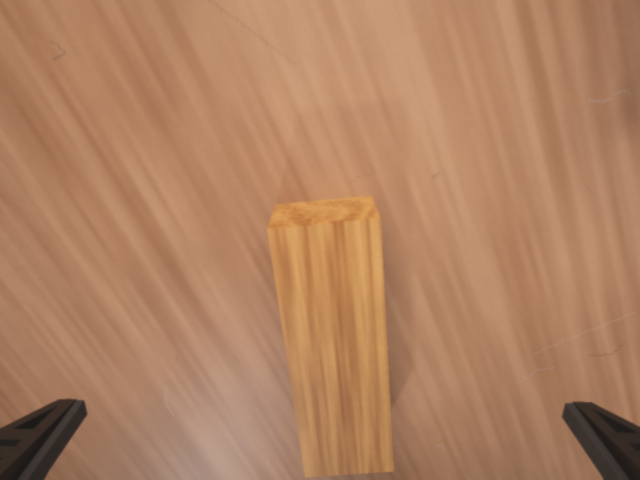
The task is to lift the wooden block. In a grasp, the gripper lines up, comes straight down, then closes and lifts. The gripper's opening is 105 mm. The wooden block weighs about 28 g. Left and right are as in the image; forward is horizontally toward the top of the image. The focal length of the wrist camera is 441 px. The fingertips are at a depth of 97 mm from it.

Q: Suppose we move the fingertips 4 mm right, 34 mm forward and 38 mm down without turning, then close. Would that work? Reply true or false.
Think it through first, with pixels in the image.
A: Open fingertips: (148, 210) and (533, 211)
Their height above the table: 6 mm
Way in: clear.
The fingers overlap it by 14 mm from their tips.
Width at the pads: 27 mm
Once gripped, the pads press on it head-on.
Weight: about 28 g
Center of mass: (336, 342), 41 mm horizontally from the middle of where it's gripped
The pads can hold that.
Answer: true
